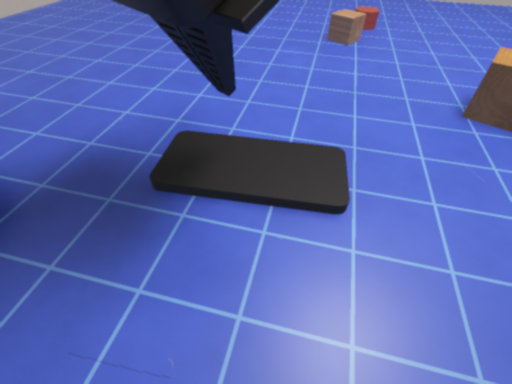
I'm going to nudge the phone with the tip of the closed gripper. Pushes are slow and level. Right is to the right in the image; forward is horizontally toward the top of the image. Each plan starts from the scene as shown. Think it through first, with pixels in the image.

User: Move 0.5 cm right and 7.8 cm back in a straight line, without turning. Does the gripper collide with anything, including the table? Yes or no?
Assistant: Path of the gripper's tip: (226, 90) to (226, 157)
Height above the table: 6.6 cm to 6.6 cm
Nothing is in the way.
Answer: No

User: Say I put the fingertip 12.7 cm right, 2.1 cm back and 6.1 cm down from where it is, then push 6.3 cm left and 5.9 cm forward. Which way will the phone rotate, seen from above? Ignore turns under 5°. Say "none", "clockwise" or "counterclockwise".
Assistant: Center of mass: (252, 167)
Path: (386, 177) to (299, 135)
Looking along the push, its line passes 6.6 cm right of the center of mass.
Pushing on the right turns it counterclockwise.
Answer: counterclockwise
